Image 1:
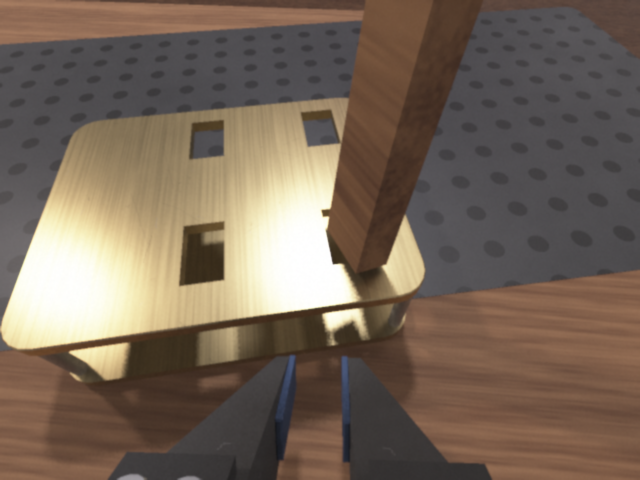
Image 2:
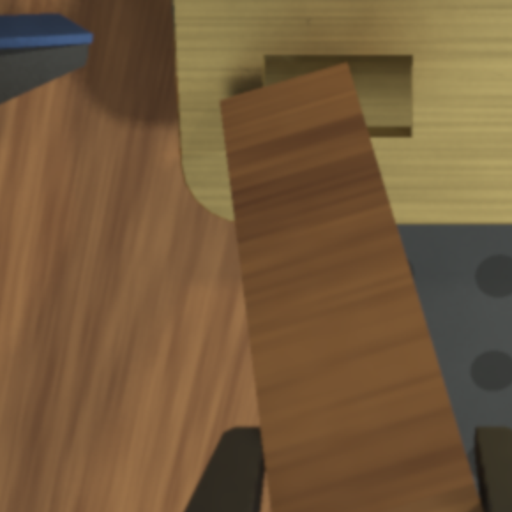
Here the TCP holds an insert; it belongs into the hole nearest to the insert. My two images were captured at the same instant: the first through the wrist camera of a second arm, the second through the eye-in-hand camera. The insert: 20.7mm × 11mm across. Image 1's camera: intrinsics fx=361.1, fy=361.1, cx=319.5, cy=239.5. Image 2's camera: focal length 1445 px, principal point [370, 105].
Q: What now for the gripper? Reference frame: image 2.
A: Swing the insert's back end 9° to the left and 7° nearer to the camera, pivoting on its tip. Twist it 15° clockwise, as seen from its back end. Move the insert 0.68 cm to the right and 0.23 cm nearer to the camera. Then guide it straight in.

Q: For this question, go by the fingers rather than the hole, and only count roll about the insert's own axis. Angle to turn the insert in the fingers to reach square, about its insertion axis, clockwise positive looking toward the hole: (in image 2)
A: +14°

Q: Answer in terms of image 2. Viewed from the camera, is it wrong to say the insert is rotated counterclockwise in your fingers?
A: No

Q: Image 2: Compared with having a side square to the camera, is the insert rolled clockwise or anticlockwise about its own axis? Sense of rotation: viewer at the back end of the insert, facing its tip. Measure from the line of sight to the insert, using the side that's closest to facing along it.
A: anticlockwise
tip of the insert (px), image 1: [355, 245]
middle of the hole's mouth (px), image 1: [346, 233]
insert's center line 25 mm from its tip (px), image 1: [372, 182]
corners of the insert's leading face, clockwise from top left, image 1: [326, 228], [355, 221], [386, 264], [355, 273]
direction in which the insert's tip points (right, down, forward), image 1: [-0.11, 0.71, 0.70]
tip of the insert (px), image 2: [292, 110]
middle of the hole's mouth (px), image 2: [337, 96]
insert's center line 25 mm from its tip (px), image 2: [311, 195]
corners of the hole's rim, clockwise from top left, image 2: [261, 54], [412, 54], [411, 137], [264, 137]
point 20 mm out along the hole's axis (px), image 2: [334, 144]
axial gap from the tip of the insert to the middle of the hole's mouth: 0.22 cm
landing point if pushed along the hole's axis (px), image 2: [293, 105]
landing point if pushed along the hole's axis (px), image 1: [354, 249]
